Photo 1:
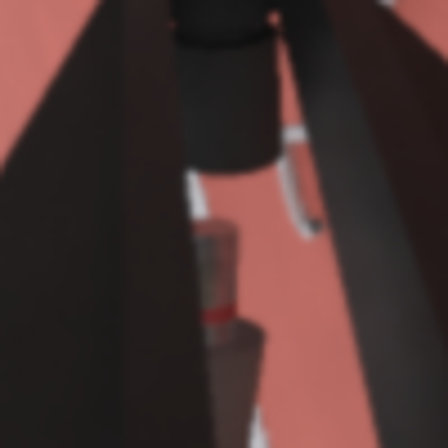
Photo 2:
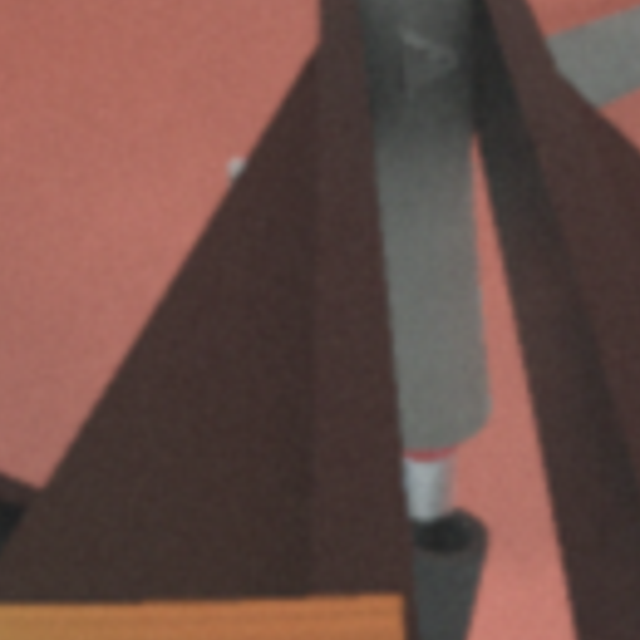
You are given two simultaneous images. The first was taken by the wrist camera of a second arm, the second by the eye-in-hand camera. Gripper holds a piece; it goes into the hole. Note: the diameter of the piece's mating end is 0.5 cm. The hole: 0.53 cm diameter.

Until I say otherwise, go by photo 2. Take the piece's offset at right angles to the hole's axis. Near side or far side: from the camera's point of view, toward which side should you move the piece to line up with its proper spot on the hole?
Far side
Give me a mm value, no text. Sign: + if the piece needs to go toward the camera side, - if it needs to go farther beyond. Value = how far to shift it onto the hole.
-2.5
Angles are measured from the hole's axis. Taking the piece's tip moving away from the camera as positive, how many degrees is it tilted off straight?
7°
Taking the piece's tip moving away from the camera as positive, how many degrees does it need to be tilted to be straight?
-7°
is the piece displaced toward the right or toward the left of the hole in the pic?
toward the left
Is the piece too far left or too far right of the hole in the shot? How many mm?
Left, 1.5 mm
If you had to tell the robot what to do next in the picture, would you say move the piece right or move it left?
I'd say move it right.
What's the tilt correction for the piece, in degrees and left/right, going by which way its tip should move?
8° left
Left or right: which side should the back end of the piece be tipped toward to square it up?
Right
